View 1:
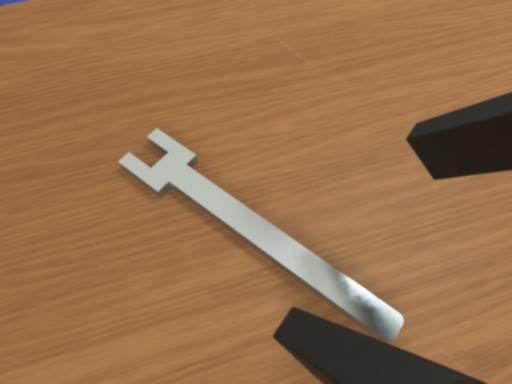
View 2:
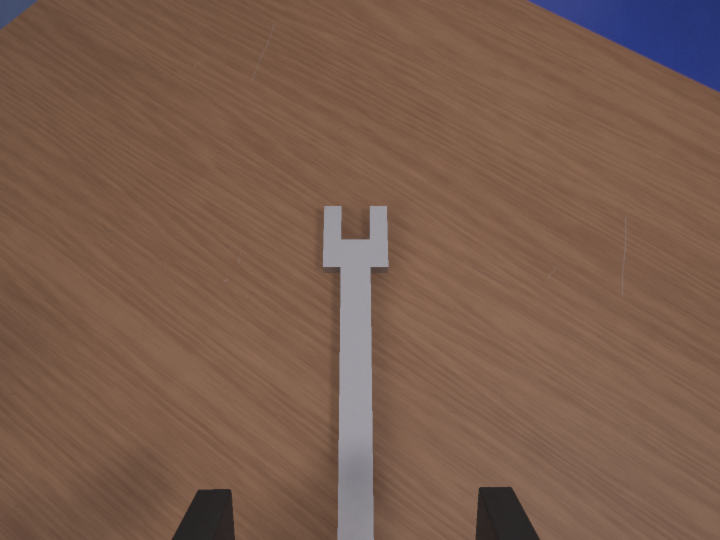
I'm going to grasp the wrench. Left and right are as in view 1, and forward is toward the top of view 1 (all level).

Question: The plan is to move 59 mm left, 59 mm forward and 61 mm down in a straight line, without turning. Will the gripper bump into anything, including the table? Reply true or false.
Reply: false
